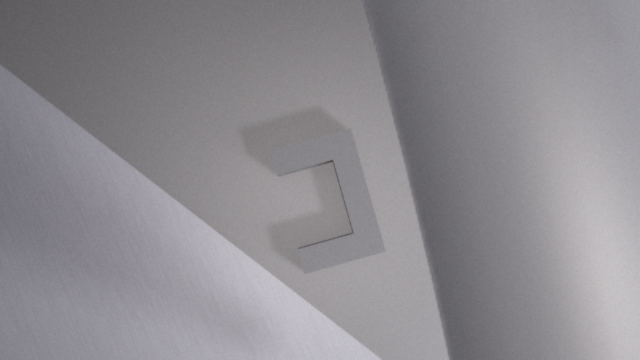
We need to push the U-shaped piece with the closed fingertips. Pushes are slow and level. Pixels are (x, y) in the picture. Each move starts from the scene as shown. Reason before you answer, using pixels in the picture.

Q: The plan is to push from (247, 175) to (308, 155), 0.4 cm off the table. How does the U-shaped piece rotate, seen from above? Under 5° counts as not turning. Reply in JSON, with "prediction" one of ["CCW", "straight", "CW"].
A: Center of mass: (336, 198)
Looking along the push, its line passes 3.7 cm left of the center of mass.
Pushing on the left turns it clockwise.
Answer: {"prediction": "CW"}

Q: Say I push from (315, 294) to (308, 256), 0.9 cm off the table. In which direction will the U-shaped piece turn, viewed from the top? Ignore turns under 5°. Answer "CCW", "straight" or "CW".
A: Center of mass: (336, 198)
Looking along the push, its line passes 2.8 cm left of the center of mass.
Pushing on the left turns it clockwise.
Answer: CW

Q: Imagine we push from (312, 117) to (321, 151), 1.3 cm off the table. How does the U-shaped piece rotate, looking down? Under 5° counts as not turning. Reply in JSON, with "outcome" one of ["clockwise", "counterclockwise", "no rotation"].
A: Center of mass: (336, 198)
Looking along the push, its line passes 0.1 cm right of the center of mass.
That leaves almost no lever to turn it.
Answer: {"outcome": "no rotation"}
